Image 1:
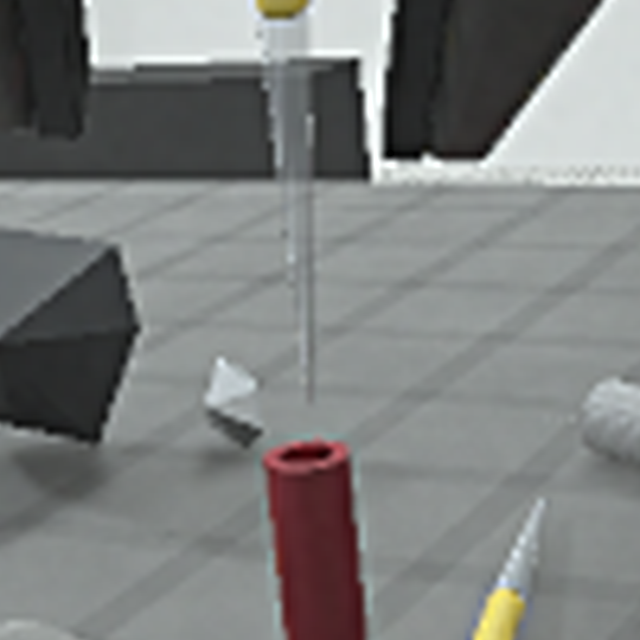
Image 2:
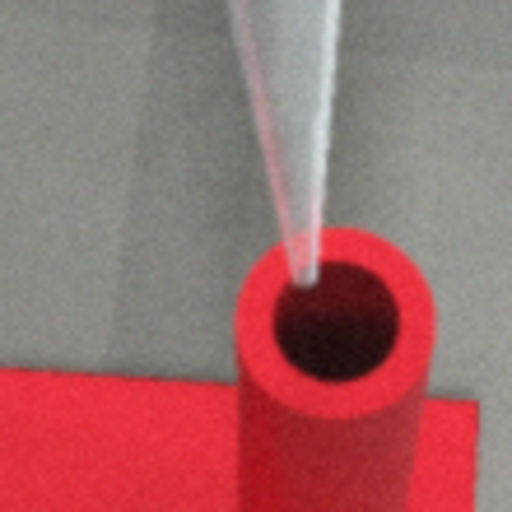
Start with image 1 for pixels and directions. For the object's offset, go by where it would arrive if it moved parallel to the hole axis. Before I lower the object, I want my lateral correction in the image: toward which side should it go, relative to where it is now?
The left.

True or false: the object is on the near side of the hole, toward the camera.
True

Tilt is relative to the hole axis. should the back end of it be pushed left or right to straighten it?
left

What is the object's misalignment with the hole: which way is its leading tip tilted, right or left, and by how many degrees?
Left, 2 degrees

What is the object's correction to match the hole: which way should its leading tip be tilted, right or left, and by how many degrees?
Right, 2 degrees
